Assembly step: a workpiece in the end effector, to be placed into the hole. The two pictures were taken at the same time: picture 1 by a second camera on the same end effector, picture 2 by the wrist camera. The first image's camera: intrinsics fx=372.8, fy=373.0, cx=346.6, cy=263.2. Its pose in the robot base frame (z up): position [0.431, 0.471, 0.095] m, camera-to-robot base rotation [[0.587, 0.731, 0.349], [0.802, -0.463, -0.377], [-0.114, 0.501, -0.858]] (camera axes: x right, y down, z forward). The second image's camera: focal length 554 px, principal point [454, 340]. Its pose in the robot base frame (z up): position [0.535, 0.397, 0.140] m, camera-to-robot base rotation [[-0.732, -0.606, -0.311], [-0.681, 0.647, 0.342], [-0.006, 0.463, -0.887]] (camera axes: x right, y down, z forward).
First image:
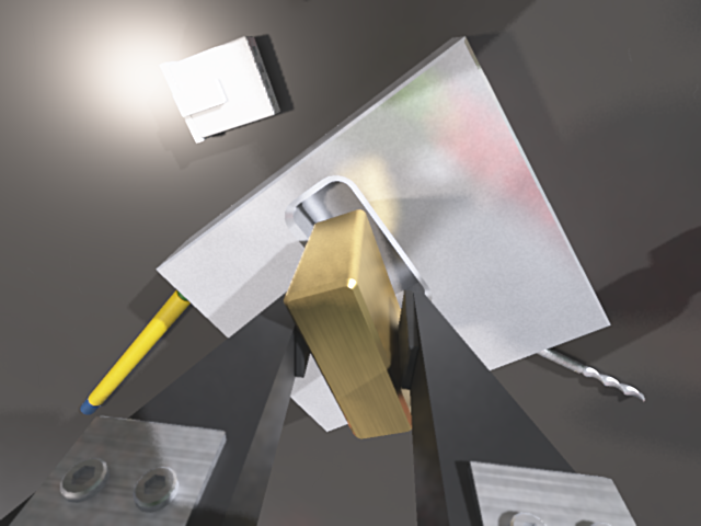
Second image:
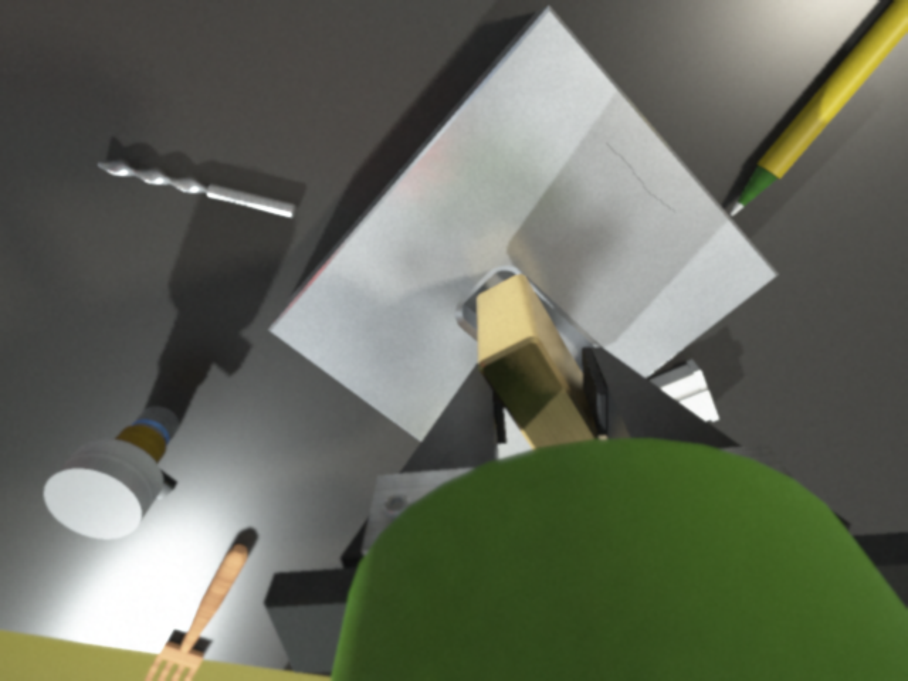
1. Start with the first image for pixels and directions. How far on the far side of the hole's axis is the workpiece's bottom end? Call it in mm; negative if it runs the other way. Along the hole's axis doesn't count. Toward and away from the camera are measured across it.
+2.9

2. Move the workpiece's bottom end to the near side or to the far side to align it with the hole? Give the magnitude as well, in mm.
near side, 2.9 mm

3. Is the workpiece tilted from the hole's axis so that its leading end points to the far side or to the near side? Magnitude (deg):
far side, 1°

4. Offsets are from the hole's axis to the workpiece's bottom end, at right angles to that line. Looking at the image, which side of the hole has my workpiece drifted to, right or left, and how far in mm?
Right, 1.6 mm

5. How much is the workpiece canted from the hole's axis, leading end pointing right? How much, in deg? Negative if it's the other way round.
-1

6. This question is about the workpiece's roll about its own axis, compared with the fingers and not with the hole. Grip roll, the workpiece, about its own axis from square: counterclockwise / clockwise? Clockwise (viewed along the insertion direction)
counterclockwise

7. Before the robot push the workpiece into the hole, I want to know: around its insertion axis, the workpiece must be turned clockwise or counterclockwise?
Counterclockwise
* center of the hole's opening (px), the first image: [361, 259]
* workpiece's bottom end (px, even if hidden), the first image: [363, 280]
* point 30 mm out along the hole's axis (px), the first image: [349, 327]
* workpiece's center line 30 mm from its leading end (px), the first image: [356, 356]
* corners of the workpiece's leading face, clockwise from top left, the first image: [316, 224], [361, 210], [404, 328], [365, 337]
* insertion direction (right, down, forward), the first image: [0.11, -0.50, 0.86]
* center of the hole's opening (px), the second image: [537, 342]
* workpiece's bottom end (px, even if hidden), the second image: [534, 343]
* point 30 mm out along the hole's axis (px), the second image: [554, 402]
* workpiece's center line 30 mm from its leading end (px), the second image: [548, 409]
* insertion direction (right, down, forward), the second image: [0.01, -0.46, 0.89]
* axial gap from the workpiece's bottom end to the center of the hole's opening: 5.9 mm
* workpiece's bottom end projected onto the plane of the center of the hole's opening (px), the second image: [532, 333]
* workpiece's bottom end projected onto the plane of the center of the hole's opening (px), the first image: [365, 269]
